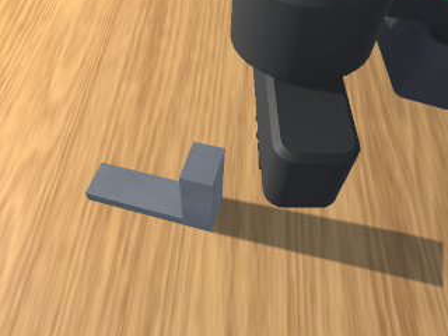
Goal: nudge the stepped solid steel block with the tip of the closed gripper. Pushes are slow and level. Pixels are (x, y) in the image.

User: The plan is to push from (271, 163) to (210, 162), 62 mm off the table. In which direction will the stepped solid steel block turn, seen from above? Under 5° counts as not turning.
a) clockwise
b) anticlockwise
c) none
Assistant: c
